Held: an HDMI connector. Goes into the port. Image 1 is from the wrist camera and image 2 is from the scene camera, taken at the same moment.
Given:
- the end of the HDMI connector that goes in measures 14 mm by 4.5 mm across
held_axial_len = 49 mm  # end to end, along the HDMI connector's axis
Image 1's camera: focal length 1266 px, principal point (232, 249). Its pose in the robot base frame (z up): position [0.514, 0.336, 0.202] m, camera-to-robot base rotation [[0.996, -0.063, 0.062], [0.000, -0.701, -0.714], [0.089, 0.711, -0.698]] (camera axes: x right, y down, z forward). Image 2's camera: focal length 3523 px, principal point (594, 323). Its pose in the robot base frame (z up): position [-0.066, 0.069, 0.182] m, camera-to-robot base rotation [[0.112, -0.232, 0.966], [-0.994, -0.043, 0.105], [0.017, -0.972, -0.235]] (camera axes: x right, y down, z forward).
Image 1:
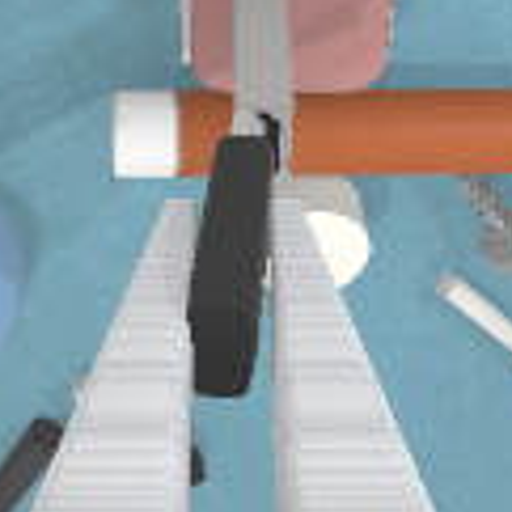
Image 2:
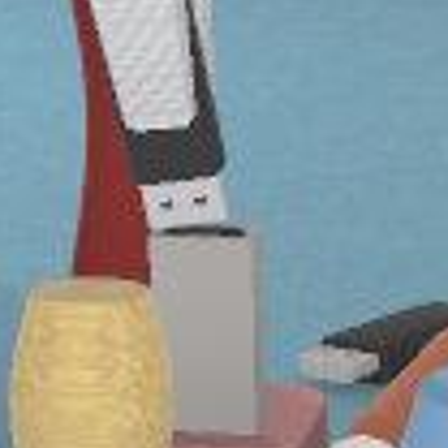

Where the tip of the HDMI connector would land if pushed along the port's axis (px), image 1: (248, 139)
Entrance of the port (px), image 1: (263, 148)
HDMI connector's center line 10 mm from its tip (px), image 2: (179, 168)
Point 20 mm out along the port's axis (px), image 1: (266, 236)
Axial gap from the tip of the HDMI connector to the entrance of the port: 2 mm
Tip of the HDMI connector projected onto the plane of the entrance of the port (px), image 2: (192, 234)
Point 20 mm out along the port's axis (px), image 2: (202, 121)
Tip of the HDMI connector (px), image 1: (248, 149)
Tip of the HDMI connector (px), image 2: (191, 220)
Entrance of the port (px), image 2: (205, 230)
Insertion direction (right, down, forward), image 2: [-0.01, 0.95, 0.31]
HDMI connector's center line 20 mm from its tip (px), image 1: (238, 221)
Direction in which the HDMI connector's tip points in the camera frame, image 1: [0.09, -0.58, 0.81]

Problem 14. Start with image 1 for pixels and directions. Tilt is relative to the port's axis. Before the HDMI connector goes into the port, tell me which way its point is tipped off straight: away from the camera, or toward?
Away

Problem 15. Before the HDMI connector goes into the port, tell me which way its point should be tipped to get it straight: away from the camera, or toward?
Toward

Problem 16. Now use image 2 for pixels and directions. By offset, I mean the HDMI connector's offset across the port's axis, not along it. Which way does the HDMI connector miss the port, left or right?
left

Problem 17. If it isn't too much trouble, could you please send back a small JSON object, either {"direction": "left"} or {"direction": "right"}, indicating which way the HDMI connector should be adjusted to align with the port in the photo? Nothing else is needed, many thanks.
{"direction": "right"}
